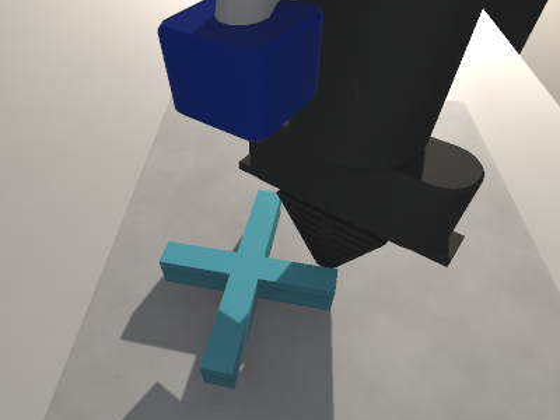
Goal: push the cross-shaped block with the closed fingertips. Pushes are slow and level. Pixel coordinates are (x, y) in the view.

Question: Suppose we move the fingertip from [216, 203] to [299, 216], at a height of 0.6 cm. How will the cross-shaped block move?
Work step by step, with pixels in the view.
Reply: In the view, it goes mostly right.
The center of mass is at [247, 275]. Projected to the push's height, it's at [248, 279].
The push's line passes above the center of mass.
Pushing right, above the center of mass, turns it clockwise.
Answer: It slides, and turns clockwise by about 30° (seen from above).
